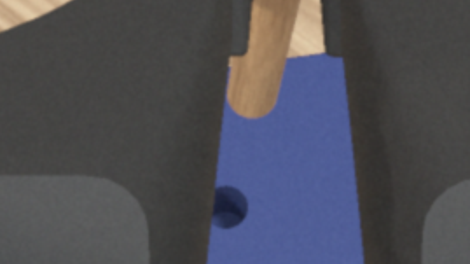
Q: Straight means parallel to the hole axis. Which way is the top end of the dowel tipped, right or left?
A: It's tipped right.

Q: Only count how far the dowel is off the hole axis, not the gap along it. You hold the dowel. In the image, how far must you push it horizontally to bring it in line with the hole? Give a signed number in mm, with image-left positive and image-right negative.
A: +3 mm

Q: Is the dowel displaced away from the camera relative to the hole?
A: No

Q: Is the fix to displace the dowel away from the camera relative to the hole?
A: Yes

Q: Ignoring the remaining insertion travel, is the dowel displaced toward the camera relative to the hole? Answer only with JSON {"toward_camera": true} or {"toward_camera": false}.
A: {"toward_camera": true}
